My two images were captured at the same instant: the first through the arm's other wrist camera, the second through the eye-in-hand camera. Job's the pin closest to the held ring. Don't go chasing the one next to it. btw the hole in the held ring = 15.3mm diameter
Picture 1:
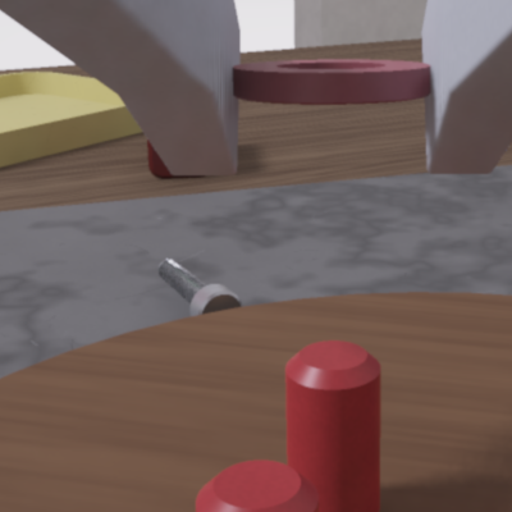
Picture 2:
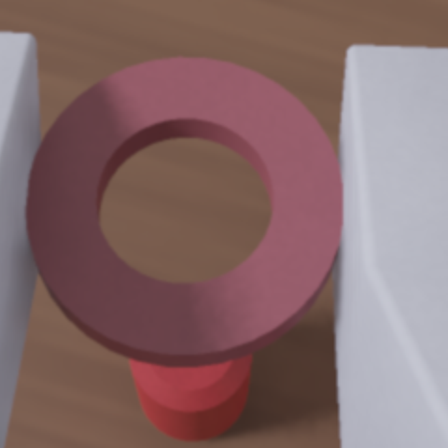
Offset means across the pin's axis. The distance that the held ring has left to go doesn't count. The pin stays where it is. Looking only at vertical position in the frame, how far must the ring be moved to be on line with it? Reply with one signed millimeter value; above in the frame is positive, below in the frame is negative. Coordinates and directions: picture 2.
-3.7 mm
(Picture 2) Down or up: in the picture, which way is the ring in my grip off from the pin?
up
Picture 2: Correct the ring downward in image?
Yes
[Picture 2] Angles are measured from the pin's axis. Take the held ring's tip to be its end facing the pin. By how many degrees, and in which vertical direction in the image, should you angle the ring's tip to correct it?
5° up
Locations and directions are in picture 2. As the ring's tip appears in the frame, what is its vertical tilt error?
Tip tilted down
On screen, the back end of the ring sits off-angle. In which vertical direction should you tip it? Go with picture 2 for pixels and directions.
Down
